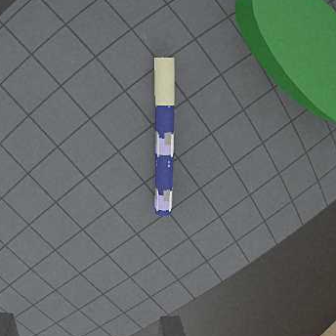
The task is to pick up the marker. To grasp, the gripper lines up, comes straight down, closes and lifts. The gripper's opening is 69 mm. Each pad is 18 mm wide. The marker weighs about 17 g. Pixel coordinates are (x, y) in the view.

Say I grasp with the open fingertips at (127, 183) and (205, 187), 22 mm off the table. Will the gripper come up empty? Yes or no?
Yes
